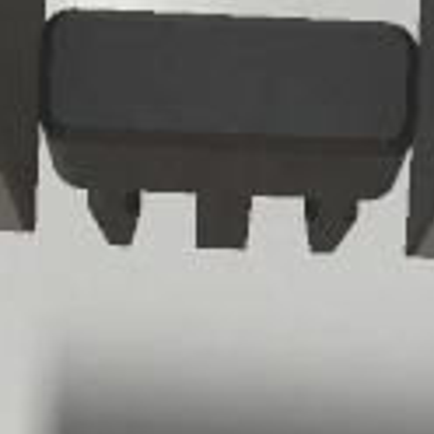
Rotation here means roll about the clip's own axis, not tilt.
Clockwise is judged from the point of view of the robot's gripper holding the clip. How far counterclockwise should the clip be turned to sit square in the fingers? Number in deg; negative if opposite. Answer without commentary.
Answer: -1
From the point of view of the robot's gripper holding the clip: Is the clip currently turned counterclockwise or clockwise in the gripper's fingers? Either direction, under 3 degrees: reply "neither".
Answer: neither
